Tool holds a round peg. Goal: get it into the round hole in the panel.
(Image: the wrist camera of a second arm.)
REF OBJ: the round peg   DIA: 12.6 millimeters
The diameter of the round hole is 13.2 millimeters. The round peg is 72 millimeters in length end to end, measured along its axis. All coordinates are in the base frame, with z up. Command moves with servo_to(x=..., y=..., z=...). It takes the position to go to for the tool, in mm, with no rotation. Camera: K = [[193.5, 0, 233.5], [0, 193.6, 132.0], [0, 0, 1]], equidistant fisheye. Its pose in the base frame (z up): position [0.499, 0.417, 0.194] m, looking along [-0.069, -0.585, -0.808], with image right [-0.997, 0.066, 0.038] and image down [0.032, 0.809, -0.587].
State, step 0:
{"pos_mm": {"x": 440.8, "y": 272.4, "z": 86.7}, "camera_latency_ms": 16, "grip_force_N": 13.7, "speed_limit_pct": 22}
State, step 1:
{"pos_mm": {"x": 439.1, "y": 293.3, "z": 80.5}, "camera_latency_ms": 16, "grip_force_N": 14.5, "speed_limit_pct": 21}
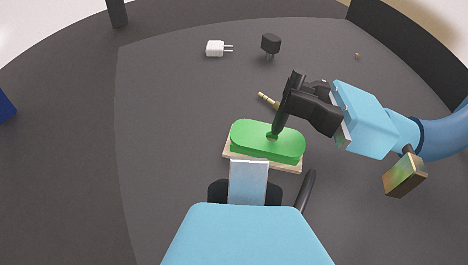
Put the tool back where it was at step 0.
servo_to(x=440.8, y=272.4, z=86.7)
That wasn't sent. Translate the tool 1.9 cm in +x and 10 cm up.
servo_to(x=458.1, y=293.3, z=180.5)
